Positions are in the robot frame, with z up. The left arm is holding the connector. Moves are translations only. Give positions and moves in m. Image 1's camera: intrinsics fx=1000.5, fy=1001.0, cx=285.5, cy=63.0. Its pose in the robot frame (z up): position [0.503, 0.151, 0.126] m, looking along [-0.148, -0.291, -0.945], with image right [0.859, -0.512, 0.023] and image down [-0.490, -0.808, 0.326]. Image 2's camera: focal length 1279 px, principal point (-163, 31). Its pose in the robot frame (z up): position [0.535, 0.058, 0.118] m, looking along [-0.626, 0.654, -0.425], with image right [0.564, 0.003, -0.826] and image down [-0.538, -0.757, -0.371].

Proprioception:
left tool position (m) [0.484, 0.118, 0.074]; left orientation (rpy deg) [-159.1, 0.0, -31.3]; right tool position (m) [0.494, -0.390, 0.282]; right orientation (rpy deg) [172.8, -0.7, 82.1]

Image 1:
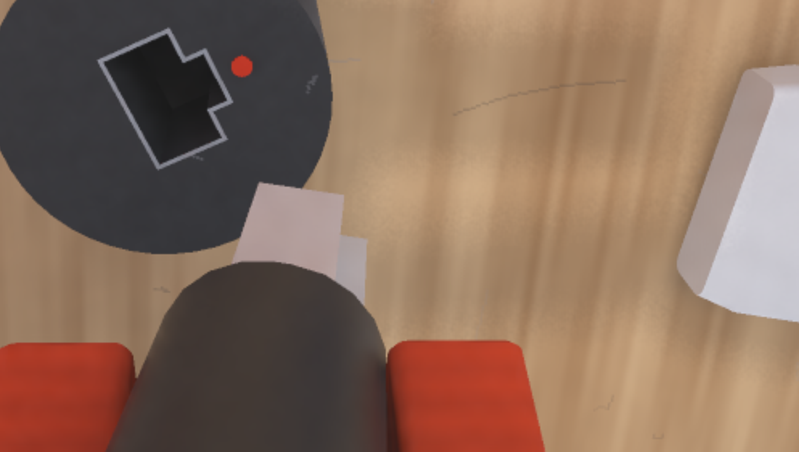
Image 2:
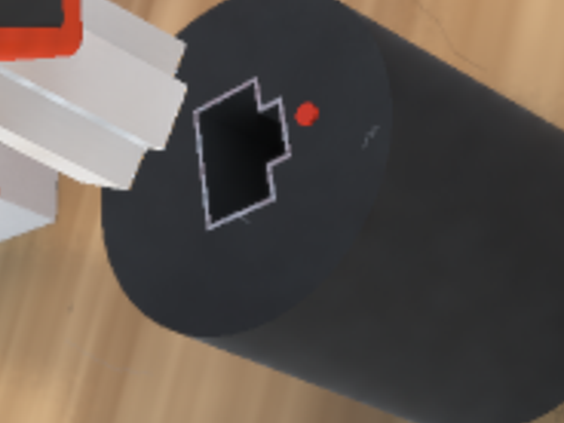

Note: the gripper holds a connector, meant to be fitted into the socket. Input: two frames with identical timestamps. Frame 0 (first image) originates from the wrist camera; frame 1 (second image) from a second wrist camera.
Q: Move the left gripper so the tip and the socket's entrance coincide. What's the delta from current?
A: [-0.008, 0.010, -0.022]
